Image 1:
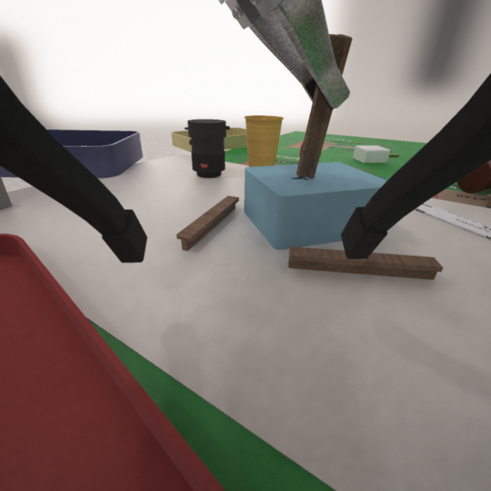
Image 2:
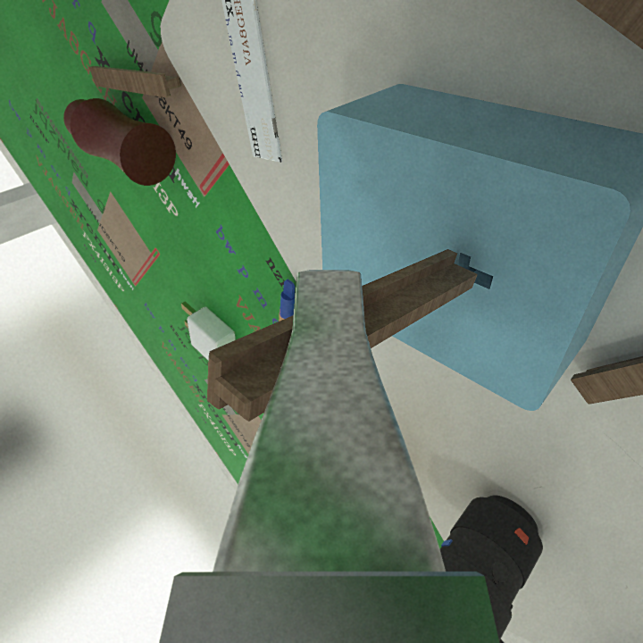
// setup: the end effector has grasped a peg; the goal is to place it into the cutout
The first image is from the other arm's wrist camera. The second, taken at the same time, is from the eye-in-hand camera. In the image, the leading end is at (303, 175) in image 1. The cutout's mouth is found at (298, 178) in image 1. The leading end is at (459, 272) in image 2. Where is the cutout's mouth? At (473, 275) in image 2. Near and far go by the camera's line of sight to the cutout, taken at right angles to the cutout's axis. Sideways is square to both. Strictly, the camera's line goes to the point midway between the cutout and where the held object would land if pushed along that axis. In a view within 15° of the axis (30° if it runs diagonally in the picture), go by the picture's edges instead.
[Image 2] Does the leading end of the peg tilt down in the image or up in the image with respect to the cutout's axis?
down

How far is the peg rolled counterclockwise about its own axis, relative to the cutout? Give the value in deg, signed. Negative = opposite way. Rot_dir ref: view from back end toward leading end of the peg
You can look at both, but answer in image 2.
-2

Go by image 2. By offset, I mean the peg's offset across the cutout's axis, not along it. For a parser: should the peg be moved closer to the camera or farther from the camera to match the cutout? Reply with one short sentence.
It should be moved closer to the camera.

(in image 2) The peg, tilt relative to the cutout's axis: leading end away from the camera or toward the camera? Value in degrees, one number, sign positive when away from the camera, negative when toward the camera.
12

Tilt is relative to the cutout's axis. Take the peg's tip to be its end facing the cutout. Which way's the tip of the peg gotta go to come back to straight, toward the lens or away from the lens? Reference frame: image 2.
Toward
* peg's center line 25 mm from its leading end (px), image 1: (312, 142)
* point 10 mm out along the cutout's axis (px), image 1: (300, 164)
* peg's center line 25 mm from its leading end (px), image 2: (413, 296)
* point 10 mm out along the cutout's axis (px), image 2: (455, 291)
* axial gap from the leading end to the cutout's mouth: 1.3 mm
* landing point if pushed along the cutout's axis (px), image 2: (461, 270)
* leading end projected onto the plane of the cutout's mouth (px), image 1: (303, 177)
